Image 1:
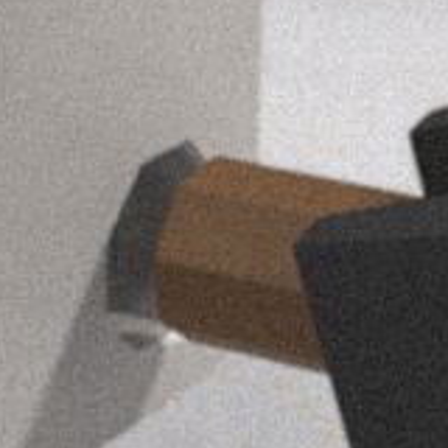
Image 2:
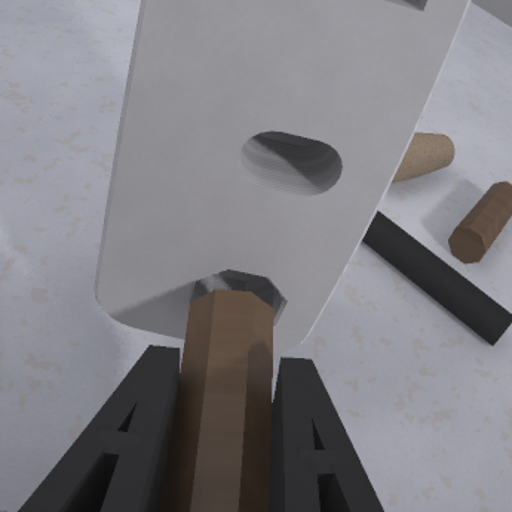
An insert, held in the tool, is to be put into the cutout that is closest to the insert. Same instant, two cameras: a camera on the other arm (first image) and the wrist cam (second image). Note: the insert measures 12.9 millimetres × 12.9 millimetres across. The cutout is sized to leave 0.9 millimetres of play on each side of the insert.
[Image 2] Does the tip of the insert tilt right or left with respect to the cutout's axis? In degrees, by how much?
1 degree left

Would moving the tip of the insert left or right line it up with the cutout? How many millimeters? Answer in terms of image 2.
0.5 mm right

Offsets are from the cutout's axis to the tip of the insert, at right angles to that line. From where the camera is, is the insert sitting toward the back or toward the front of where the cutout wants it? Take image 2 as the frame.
front

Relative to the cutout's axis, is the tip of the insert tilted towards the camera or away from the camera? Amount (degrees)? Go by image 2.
1 degree towards
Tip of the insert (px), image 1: (197, 247)
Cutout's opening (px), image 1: (165, 250)
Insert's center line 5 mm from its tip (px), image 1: (257, 260)
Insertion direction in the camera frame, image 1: [-0.89, -0.15, 0.43]
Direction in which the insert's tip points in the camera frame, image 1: [-0.90, -0.16, 0.41]
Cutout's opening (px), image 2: (235, 304)
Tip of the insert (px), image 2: (231, 314)
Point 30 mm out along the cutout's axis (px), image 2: (219, 469)
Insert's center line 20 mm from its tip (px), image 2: (222, 424)
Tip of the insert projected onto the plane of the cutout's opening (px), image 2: (232, 299)
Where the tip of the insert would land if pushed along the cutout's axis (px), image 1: (160, 239)
